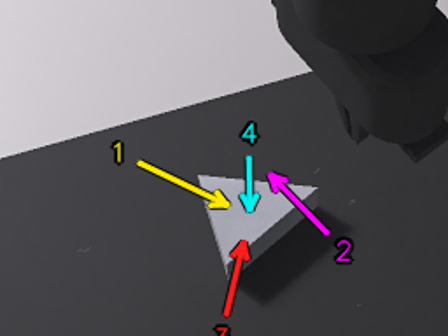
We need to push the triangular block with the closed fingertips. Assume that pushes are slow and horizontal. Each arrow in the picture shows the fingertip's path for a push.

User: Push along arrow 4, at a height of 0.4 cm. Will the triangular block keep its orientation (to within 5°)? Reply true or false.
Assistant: true
